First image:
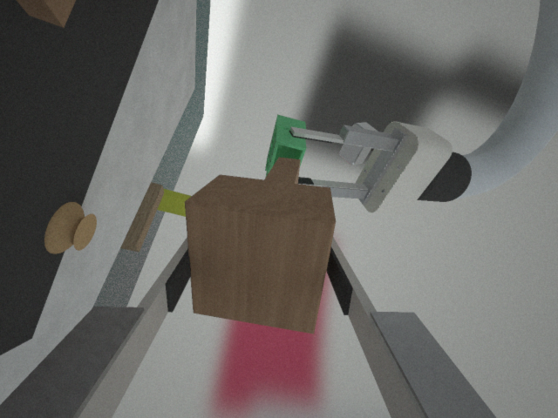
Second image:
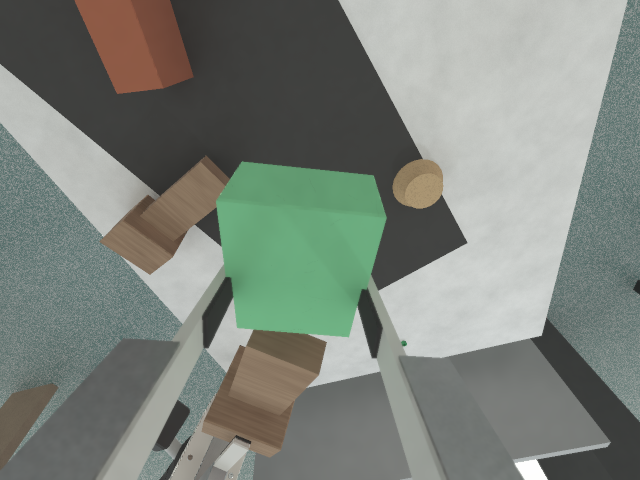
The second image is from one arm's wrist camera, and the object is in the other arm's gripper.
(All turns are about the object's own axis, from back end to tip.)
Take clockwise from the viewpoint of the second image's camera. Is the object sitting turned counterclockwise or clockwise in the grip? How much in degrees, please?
Counterclockwise, 1°
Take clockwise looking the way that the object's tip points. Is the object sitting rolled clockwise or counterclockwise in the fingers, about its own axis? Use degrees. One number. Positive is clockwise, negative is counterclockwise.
1
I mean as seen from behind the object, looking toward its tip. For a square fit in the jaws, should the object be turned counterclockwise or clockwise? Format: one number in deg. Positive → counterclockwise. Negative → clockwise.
1
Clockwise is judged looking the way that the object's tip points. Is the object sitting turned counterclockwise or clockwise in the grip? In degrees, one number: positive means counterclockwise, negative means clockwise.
-1
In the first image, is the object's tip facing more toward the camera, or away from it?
Away
